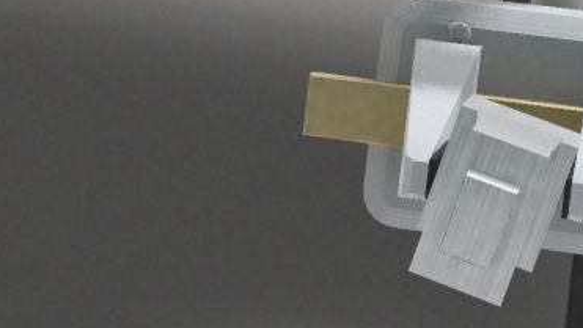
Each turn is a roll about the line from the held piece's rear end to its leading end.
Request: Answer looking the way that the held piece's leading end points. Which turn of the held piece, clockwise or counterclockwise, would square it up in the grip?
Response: clockwise
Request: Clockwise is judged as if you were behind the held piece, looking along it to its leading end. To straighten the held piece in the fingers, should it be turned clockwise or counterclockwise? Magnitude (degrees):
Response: clockwise, 13 degrees
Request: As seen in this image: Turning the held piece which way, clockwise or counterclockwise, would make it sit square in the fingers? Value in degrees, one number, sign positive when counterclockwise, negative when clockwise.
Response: 13
